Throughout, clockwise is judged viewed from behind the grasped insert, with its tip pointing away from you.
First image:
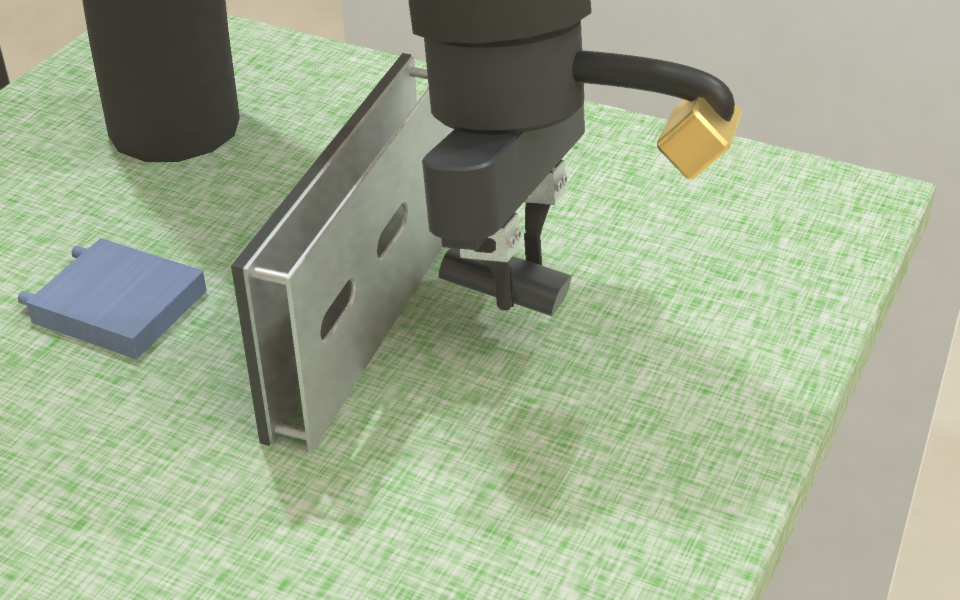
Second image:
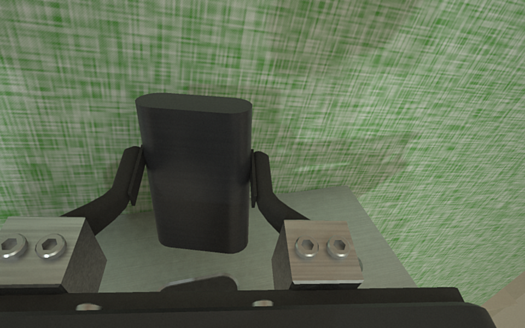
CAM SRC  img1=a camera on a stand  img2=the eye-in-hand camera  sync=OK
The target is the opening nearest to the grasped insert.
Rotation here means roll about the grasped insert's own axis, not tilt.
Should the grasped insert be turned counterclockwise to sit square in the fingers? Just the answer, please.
yes
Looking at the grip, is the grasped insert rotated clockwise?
yes
